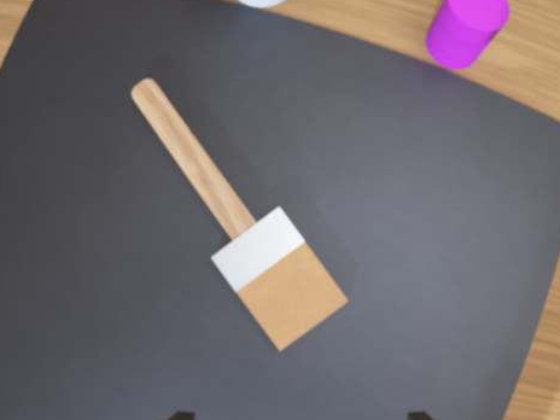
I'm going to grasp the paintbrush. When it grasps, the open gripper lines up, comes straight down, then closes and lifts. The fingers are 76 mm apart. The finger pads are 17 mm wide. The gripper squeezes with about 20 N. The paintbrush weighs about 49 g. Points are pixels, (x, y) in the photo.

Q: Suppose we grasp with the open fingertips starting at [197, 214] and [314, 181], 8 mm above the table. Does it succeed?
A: Yes.
